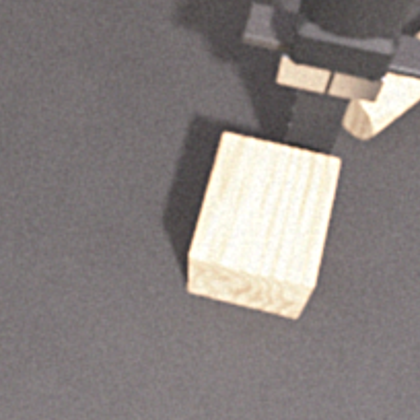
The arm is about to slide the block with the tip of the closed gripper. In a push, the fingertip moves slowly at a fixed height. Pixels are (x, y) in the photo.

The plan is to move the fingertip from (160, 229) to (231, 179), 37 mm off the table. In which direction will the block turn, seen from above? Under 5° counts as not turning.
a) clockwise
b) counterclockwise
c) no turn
a
